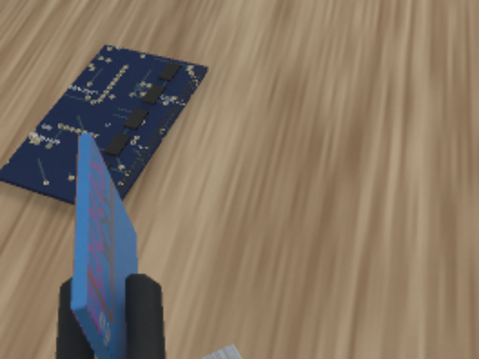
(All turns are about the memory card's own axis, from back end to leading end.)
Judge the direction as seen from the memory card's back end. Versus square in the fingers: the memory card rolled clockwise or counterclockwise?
counterclockwise
